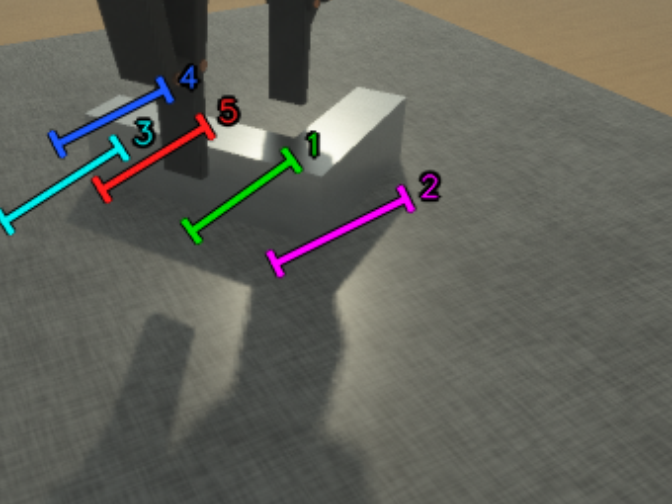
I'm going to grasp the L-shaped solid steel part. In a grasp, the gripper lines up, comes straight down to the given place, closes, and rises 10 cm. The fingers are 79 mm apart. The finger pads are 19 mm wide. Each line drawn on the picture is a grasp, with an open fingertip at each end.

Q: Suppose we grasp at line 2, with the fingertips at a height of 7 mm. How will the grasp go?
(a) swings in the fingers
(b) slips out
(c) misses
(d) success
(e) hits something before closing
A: b
